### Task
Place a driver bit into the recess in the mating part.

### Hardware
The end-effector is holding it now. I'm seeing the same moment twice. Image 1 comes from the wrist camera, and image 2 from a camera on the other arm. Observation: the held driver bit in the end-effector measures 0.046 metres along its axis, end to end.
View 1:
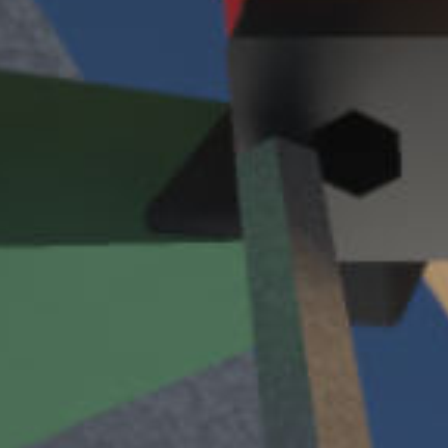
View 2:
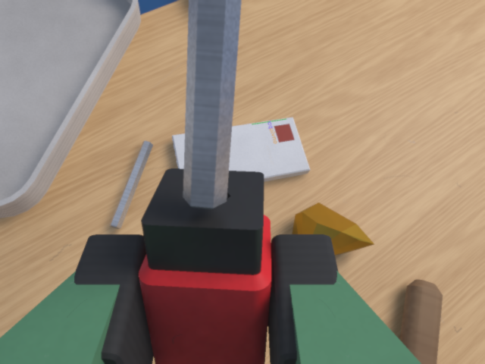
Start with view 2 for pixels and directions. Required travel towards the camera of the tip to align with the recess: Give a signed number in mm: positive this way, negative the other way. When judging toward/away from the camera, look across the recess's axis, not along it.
-4.7

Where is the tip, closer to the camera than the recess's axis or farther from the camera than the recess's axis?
closer

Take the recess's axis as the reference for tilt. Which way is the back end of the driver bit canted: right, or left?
It's canted right.

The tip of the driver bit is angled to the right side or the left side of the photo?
It is angled to the left side.

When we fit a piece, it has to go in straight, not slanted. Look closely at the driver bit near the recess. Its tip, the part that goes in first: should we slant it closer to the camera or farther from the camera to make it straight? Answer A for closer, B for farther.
B

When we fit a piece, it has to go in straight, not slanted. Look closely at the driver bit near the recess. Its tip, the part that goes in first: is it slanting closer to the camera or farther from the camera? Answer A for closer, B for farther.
A

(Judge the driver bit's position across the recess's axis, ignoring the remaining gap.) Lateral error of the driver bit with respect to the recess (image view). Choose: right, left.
Left

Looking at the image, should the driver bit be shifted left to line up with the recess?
No
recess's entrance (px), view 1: (356, 154)
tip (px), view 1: (277, 172)
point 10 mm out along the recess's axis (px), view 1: (343, 238)
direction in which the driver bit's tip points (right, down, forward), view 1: [-0.18, -0.59, 0.79]
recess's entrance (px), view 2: (208, 195)
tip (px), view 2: (204, 201)
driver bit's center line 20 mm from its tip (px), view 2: (213, 37)
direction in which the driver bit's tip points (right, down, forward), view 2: [-0.08, 0.94, 0.34]
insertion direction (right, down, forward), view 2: [-0.01, 0.86, 0.51]
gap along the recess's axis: 2.0 mm
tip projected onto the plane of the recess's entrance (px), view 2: (205, 214)
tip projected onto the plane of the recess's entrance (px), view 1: (281, 156)

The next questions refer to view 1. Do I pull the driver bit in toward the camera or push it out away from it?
Pull it in toward the camera, 1.3 mm.

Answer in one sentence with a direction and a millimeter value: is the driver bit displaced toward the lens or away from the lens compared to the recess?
It is displaced 1.3 mm away from the lens.

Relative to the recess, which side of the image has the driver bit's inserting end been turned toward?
Left

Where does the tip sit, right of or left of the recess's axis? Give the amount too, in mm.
left, 4.5 mm
